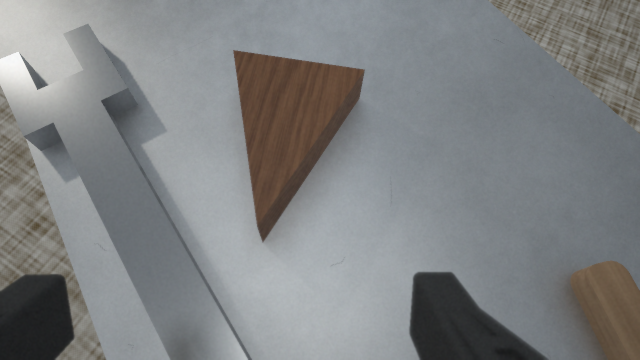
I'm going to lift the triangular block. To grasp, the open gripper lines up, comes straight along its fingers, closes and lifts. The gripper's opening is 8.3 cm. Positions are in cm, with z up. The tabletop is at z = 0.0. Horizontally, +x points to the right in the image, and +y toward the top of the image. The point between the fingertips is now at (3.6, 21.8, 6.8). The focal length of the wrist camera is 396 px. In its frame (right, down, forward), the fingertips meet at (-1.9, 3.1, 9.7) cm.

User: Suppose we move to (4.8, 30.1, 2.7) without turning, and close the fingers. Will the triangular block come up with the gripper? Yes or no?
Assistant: No

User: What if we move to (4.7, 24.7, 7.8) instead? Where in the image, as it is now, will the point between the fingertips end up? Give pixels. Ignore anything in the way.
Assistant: (289, 181)
